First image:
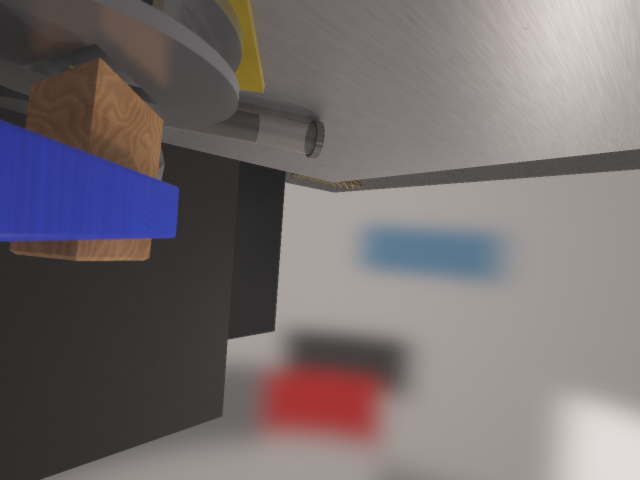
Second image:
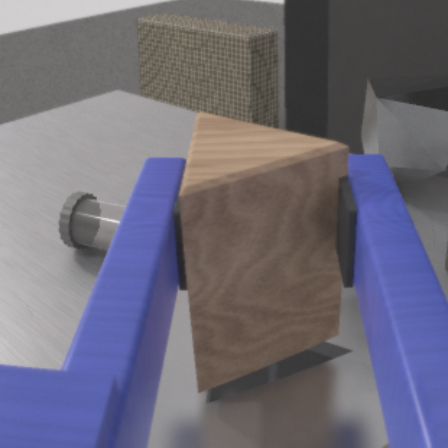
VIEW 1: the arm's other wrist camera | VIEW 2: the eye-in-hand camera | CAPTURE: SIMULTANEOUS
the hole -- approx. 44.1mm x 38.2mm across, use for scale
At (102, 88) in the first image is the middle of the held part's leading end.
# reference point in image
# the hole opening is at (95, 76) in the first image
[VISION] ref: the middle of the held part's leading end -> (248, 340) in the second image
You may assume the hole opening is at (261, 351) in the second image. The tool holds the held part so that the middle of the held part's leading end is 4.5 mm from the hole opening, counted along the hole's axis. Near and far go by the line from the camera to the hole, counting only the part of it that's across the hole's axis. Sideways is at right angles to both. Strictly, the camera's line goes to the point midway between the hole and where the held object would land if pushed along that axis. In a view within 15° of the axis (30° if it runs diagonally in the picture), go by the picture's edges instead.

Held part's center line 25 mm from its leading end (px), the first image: (94, 158)
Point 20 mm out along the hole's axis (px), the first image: (91, 132)
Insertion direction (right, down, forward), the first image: [0.07, -1.00, -0.01]
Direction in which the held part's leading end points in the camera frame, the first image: [0.07, -1.00, 0.07]
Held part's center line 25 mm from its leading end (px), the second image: (246, 268)
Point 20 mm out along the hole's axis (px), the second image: (260, 292)
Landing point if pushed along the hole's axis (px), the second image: (249, 352)
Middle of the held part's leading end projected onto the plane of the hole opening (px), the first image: (103, 75)
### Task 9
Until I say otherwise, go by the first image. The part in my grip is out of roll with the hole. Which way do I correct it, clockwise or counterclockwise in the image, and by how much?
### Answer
Clockwise, by 3°.
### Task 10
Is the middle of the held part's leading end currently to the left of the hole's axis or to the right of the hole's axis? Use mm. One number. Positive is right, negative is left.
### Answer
2.3
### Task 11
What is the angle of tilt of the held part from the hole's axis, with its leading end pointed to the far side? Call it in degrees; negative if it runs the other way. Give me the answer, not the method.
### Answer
4
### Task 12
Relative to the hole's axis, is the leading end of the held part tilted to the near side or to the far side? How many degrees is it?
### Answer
4 degrees to the far side
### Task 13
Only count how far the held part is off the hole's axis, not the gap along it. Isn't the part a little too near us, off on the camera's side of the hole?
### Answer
Yes
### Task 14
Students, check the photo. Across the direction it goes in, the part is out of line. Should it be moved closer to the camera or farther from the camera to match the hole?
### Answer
Farther
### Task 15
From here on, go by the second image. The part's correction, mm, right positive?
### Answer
3.2 mm
